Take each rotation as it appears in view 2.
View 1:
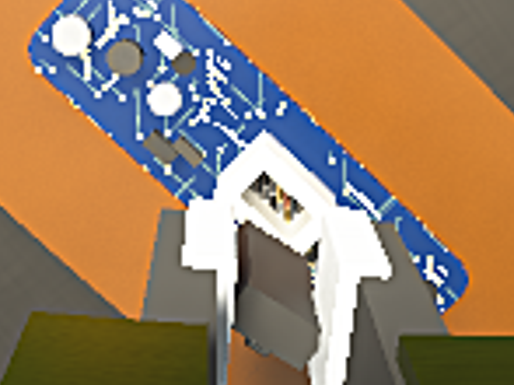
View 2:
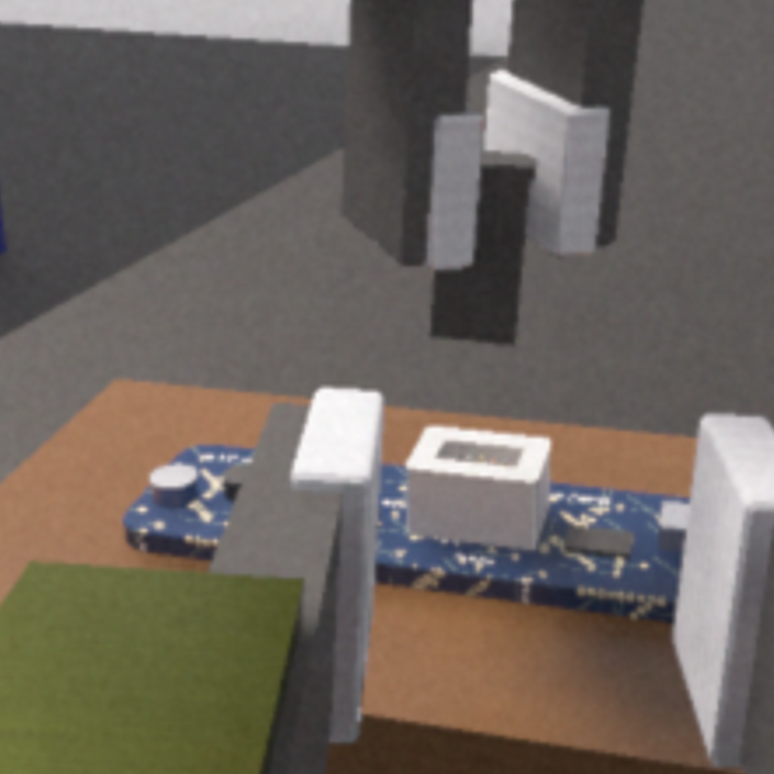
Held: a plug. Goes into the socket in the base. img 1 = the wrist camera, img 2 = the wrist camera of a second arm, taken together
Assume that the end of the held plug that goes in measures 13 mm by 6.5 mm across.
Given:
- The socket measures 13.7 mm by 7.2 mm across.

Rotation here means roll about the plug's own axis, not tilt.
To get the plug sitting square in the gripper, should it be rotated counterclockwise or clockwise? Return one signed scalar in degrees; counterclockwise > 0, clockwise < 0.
31
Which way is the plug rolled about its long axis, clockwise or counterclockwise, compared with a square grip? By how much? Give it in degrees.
31° clockwise
